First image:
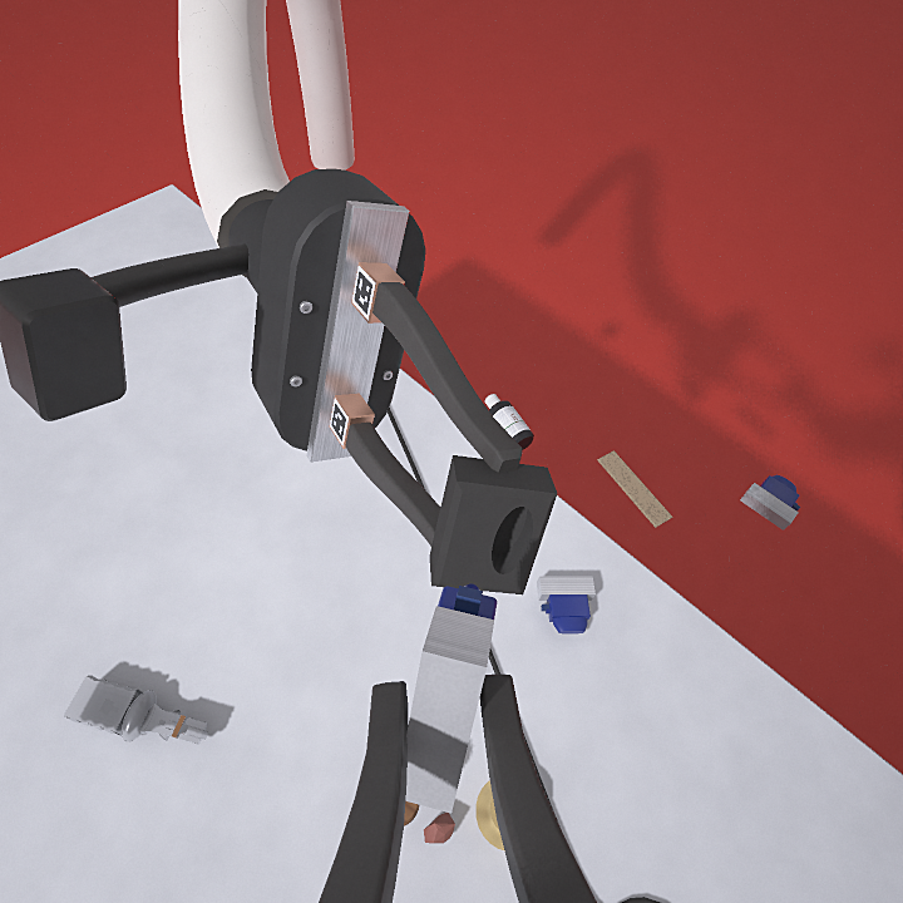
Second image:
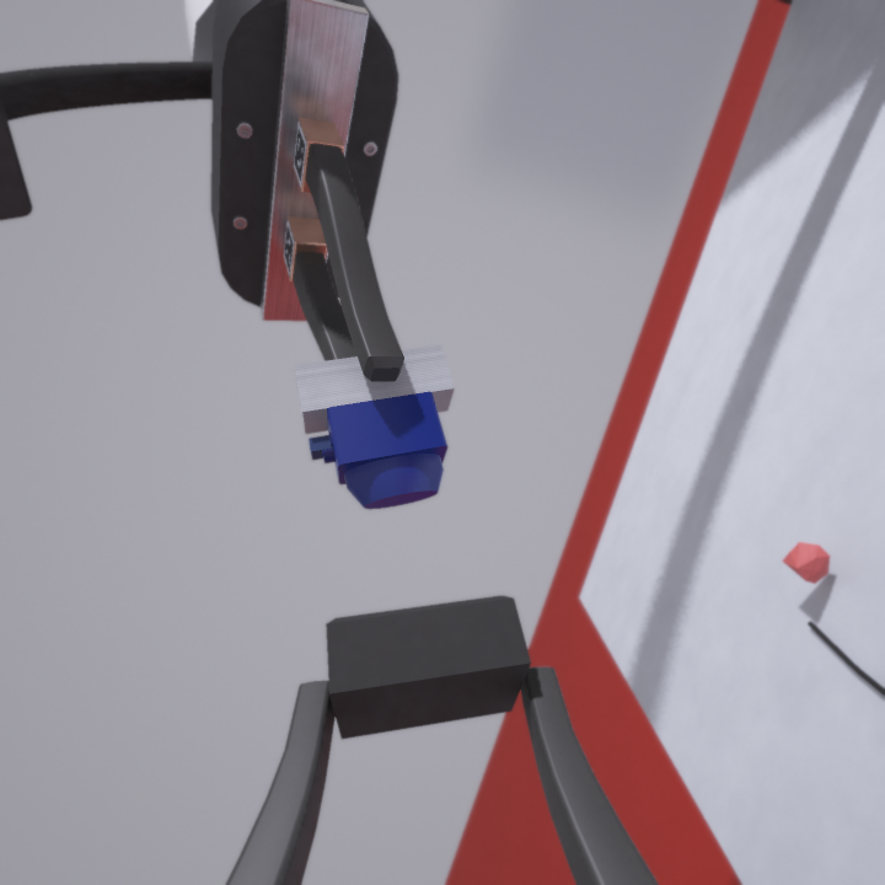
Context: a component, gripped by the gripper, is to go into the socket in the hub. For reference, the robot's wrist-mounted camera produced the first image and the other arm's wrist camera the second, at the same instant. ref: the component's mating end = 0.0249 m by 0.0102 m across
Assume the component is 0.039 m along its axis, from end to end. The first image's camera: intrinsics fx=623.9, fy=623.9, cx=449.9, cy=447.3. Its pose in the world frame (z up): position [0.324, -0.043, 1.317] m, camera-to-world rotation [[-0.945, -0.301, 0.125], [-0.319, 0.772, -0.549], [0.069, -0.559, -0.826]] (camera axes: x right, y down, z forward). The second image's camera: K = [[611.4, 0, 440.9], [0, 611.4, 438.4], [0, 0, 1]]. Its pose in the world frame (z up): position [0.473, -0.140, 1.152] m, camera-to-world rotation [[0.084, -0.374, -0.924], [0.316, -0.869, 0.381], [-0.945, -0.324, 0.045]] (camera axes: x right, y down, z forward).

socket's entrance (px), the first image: [512, 541]
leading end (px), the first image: [466, 614]
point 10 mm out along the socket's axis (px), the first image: [517, 564]
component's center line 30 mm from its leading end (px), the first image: [445, 702]
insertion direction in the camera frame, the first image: [-0.07, -0.51, 0.86]
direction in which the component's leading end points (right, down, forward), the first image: [0.17, -0.37, 0.92]
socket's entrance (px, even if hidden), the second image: [409, 642]
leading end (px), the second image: [401, 499]
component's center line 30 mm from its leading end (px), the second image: [375, 396]
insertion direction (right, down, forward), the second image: [0.17, 0.75, -0.64]
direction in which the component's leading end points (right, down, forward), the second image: [0.25, 0.88, -0.41]
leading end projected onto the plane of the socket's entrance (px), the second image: [418, 610]
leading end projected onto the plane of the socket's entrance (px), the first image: [456, 540]
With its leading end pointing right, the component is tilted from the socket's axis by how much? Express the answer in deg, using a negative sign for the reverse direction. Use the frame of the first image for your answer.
12
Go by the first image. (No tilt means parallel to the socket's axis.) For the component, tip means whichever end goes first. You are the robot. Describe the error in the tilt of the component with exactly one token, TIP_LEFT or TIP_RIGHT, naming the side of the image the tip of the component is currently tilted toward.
TIP_RIGHT
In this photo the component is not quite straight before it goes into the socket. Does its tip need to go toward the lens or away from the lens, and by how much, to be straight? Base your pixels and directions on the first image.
Toward the lens, 11°
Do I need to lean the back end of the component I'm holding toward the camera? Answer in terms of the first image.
No.
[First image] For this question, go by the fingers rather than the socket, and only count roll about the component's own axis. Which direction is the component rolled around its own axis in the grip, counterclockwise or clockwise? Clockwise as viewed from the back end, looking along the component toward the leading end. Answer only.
clockwise
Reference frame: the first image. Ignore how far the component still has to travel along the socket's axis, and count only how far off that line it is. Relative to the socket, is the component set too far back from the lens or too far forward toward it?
Too far forward toward the lens, 4.2 mm.
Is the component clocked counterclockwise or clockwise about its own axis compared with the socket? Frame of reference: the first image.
counterclockwise
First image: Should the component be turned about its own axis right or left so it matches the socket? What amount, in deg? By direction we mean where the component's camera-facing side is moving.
right, 2°
